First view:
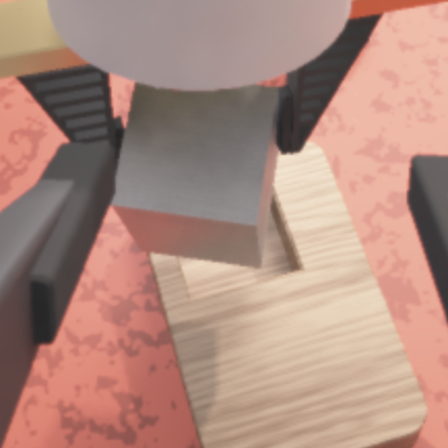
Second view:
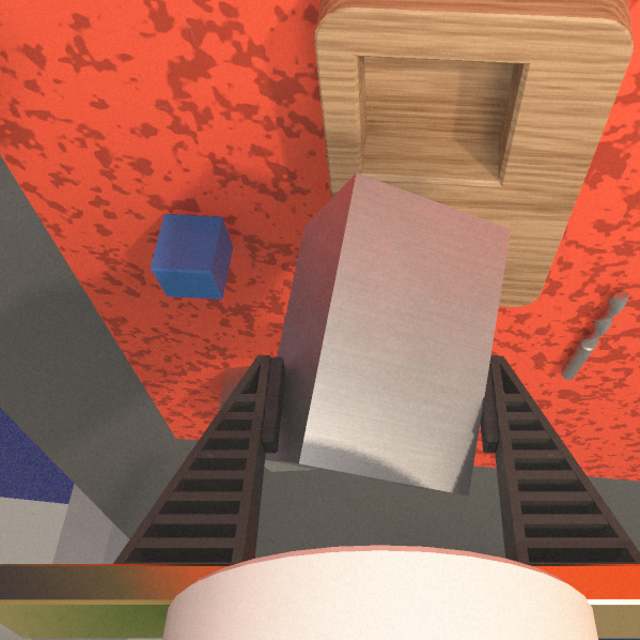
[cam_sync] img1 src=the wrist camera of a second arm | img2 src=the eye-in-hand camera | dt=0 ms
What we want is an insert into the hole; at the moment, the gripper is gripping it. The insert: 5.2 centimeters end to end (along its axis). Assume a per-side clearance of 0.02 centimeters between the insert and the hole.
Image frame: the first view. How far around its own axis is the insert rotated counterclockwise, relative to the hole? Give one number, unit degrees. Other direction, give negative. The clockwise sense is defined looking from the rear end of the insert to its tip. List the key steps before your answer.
Across its tip, its midline runs from (152, 193) to (269, 210)
Matched to the hole, that would run from (153, 219) to (267, 184)
So it's rolled about 26° clockwise
Answer: -26
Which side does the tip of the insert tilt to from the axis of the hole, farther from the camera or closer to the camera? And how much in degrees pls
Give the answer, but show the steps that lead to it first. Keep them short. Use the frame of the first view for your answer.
If it were straight, the insert would be seen about 31° from end-on
It's seen about 15° from end-on
Its rear end leans 31 - 15 = 16° closer to the camera, so its tip points farther from the camera
Answer: Farther, 16°
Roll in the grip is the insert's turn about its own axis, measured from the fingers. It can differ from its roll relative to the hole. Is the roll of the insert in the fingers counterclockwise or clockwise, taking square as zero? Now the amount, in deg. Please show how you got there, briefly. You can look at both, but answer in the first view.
Across its tip, its midline runs from (152, 193) to (269, 210)
Square in the fingers, that would run from (152, 216) to (268, 187)
So it's rolled about 23° clockwise
Answer: Clockwise, 23°
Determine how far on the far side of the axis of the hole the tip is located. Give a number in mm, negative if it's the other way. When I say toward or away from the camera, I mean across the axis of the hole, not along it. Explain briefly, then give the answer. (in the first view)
The first view: tip at (210, 202), hole at (230, 235)
The second view: tip at (400, 227), hole at (434, 127)
Let g be the gap along the axis, d the offset away from the first view's camera, and s the offset to the right in the first view
s ≈ -5.1 mm
In the first view it looks 9.3 mm out along the axis: 0.49 g + 0.87 d + 0.02 s = 9.3
In the second view it looks 19.4 mm out along the axis: 0.7 g - 0.7 d + 0.18 s = 19.4
Solving: g = 25.5 mm, d = -3.5 mm
Answer: -3.5
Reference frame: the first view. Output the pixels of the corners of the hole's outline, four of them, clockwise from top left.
(163, 203), (267, 177), (300, 268), (191, 298)
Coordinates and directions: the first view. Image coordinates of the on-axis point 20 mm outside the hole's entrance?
(229, 200)
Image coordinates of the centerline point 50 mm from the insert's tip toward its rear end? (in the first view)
(195, 147)
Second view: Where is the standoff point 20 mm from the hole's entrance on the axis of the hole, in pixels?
(430, 199)
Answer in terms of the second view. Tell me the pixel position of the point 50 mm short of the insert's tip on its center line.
(356, 467)
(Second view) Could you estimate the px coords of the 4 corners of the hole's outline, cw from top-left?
(356, 59), (524, 67), (498, 184), (362, 176)
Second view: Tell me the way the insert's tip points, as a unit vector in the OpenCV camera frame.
[0.18, -0.97, 0.15]
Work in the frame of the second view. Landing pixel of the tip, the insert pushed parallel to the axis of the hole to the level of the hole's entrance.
(407, 134)
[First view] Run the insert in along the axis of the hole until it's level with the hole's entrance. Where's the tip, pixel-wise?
(214, 247)
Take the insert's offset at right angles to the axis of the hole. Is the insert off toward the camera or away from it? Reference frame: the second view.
away
